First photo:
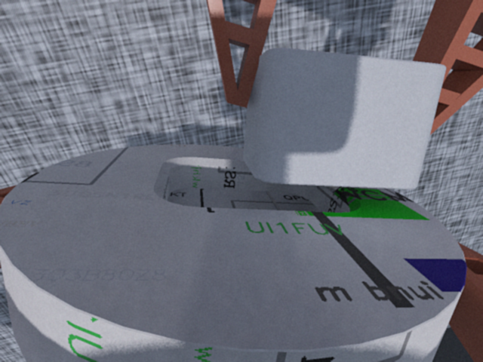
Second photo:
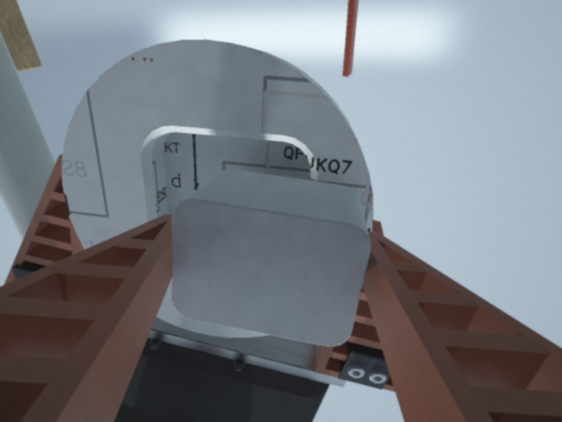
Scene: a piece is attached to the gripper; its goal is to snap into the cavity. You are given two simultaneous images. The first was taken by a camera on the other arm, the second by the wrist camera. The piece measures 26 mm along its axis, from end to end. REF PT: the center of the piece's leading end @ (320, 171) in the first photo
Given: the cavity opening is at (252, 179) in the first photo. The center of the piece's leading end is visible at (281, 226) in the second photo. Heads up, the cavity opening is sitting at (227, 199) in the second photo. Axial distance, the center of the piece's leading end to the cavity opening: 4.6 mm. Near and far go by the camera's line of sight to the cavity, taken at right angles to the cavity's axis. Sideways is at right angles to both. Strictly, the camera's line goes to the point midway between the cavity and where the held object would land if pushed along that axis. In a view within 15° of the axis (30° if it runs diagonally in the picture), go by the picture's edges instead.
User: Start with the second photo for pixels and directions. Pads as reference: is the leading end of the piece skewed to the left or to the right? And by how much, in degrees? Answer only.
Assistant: Right, 10 degrees

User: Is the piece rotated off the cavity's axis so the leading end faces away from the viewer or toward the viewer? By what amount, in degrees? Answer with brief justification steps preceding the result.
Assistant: If it were straight, the piece would be seen about 27° from end-on
It's seen about 24° from end-on
Its tail end leans 27 - 24 = 3° toward the viewer, so its leading end points away from the viewer
Answer: Away, 3 degrees

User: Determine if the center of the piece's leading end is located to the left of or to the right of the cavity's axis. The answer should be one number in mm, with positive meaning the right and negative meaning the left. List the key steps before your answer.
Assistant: Leading end at (281, 226), cavity at (227, 199)
Gap along the axis ≈ 4.6 mm
Pushed straight in, it lands at (283, 219)
Its miss has a component of 59.8 px to the right
Scale that way ≈ 3.53 px/mm
Offset = 59.8 / 3.53 = 16.9 mm
Answer: 16.9

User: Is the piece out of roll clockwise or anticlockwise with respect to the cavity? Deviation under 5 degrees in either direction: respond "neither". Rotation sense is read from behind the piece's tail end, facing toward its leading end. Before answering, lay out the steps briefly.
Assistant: Across its leading end, its midline runs from (213, 215) to (353, 238)
Matched to the cavity, that would run from (213, 218) to (353, 235)
So it's rolled about 2° clockwise
Answer: neither

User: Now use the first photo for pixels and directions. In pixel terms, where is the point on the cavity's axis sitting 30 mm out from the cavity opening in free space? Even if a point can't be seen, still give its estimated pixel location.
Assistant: (268, 60)

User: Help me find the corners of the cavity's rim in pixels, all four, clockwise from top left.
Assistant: (171, 157), (308, 166), (365, 210), (158, 201)

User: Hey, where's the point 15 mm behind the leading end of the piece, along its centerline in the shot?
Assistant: (329, 112)

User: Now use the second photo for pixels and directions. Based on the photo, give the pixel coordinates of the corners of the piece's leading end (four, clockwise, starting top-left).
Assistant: (216, 166), (363, 188), (343, 283), (211, 259)

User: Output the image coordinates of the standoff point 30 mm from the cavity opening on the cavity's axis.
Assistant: (186, 254)

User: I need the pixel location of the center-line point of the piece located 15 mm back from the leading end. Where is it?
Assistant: (272, 251)

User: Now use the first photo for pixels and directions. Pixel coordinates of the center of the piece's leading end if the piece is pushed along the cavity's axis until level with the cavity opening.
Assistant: (316, 188)

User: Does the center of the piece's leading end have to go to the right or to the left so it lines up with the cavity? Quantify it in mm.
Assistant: Left, 17.0 mm

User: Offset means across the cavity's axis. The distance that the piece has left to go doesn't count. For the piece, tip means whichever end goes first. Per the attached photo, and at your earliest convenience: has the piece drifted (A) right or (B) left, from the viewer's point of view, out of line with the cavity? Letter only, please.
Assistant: A
